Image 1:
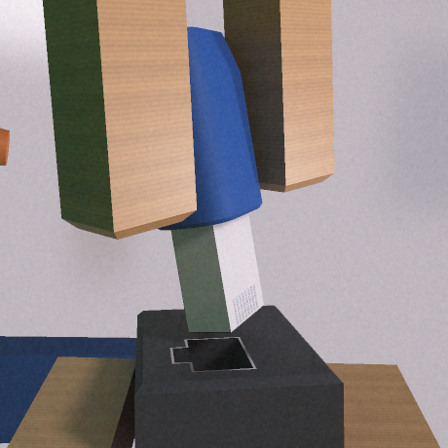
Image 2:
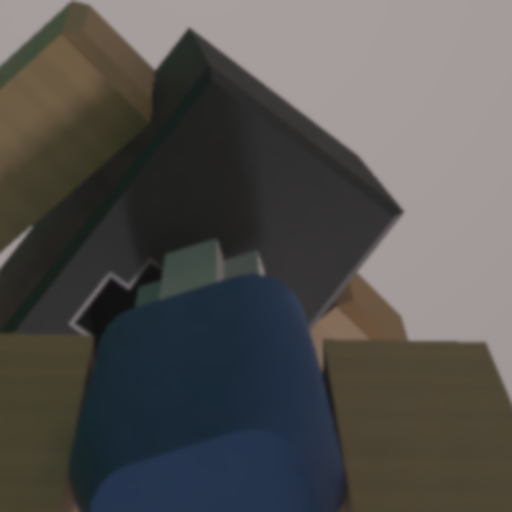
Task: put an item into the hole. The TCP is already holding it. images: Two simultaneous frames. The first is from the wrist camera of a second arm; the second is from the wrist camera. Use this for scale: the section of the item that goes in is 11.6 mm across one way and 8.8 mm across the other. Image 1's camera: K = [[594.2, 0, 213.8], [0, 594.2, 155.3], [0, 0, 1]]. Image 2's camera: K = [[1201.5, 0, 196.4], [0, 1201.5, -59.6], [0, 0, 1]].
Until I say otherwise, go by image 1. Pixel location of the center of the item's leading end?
[228, 319]
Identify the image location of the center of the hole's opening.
[217, 353]
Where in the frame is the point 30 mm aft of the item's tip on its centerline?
[193, 115]
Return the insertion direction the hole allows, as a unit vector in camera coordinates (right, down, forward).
[0.01, 1.00, 0.00]
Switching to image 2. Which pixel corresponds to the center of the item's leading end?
[208, 301]
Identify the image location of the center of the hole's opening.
[140, 333]
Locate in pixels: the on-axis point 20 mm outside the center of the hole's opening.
[156, 444]
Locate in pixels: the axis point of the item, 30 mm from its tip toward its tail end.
[207, 440]
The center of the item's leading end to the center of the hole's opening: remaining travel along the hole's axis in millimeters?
2 mm
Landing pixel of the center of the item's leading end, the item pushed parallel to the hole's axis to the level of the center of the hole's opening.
[205, 290]
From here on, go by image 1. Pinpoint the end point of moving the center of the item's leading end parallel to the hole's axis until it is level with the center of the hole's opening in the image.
[228, 336]
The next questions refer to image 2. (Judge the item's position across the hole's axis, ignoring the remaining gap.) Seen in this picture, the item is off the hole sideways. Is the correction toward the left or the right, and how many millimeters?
Toward the left, 7 mm
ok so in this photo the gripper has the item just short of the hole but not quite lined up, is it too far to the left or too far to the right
too far to the right
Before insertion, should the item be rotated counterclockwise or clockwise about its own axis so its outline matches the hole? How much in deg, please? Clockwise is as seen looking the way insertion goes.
Counterclockwise, 34°
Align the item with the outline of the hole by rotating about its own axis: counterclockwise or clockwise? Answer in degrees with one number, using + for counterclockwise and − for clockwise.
34
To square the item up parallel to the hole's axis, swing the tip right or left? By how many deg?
Left, 6°
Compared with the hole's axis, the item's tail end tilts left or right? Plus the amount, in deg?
Left, 6°
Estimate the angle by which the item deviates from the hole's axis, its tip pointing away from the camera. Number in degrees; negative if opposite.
7
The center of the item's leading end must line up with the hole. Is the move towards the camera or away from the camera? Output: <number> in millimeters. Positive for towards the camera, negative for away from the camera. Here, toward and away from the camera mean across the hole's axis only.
-3
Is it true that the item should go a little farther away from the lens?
Yes
